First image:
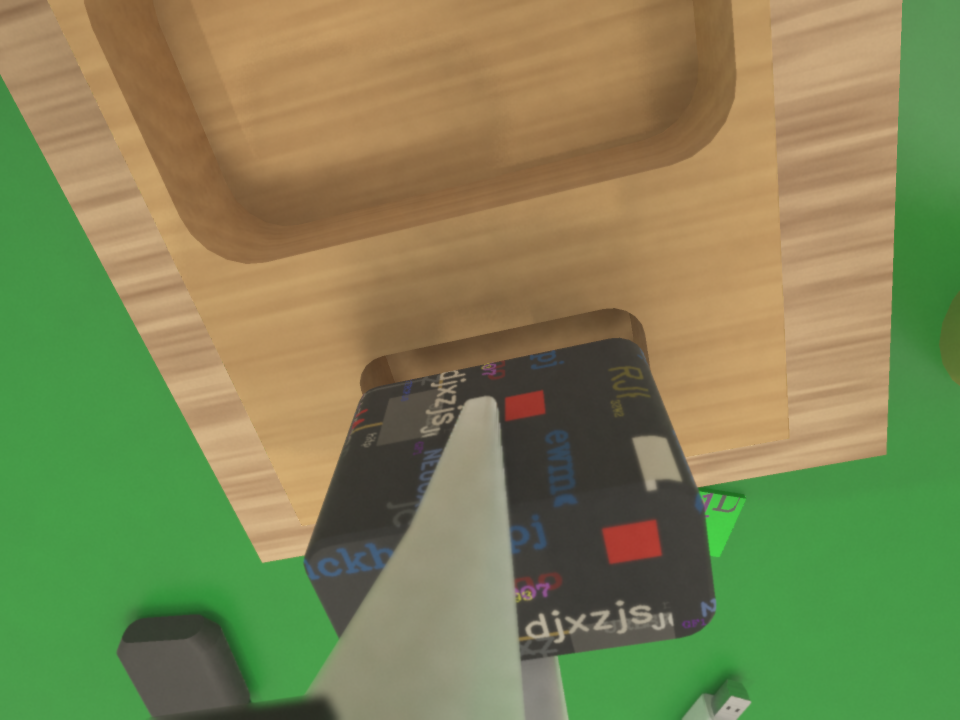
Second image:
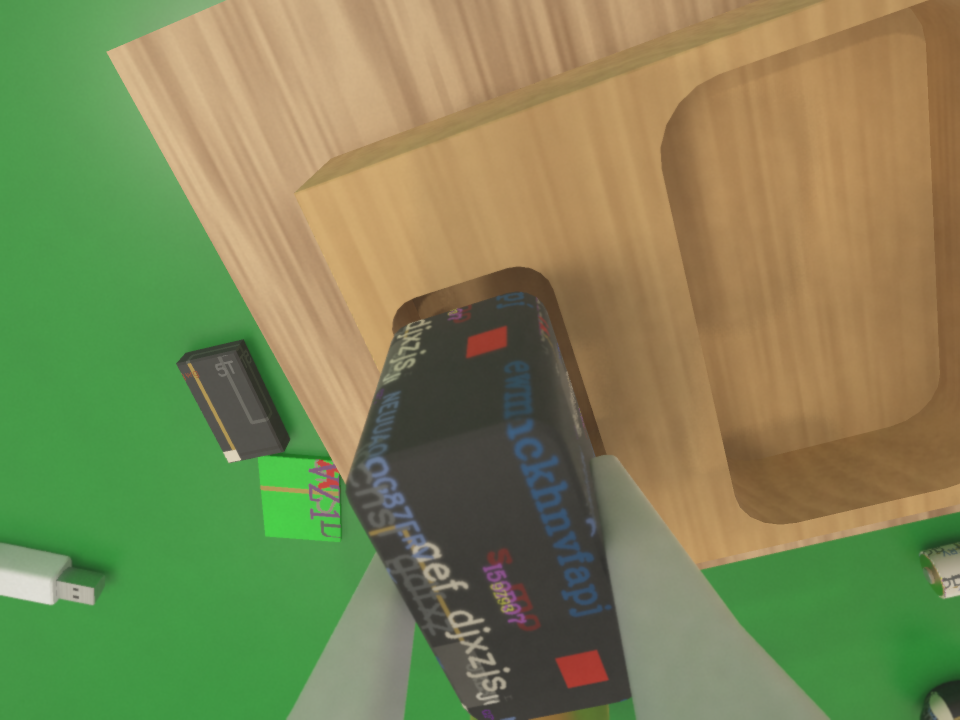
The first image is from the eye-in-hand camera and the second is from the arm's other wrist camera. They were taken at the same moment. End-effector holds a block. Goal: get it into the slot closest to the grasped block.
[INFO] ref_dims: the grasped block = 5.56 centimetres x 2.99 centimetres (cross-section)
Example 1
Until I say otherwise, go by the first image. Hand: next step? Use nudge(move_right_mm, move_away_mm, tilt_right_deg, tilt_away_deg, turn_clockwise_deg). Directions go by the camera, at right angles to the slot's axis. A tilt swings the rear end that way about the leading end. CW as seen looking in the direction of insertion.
nudge(0.2, -0.4, 0, 0, 0)
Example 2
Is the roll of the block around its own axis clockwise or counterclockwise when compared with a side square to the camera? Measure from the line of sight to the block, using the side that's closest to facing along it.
Counterclockwise
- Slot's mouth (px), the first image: [509, 402]
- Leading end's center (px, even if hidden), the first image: [508, 425]
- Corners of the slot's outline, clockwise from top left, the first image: [350, 362], [640, 301], [661, 439], [398, 488]
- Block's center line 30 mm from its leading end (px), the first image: [510, 532]
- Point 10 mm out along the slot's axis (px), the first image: [509, 429]
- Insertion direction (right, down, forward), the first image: [0.03, -0.47, 0.88]
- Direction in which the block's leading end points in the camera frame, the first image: [0.03, -0.47, 0.88]
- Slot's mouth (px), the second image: [508, 407]
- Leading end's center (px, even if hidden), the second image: [506, 429]
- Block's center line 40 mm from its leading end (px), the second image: [508, 584]
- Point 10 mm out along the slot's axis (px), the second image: [508, 435]
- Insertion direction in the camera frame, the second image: [0.03, -0.47, 0.88]
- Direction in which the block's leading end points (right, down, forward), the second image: [0.03, -0.47, 0.88]
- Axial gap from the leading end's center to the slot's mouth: 8.2 mm
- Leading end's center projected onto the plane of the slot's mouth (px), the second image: [506, 407]
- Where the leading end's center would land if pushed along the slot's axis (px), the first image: [508, 403]
